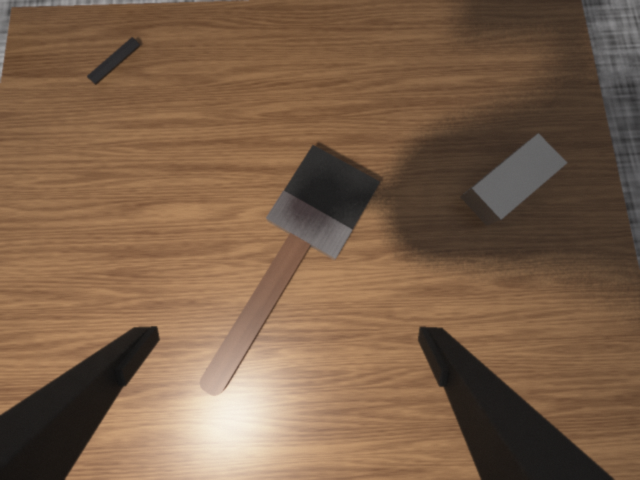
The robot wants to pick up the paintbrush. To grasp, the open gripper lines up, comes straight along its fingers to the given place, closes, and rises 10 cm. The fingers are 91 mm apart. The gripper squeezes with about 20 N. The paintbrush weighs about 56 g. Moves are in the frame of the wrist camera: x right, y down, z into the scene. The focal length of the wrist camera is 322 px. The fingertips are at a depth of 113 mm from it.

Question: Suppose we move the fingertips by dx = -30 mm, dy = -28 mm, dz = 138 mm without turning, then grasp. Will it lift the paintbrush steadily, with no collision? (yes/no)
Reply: no
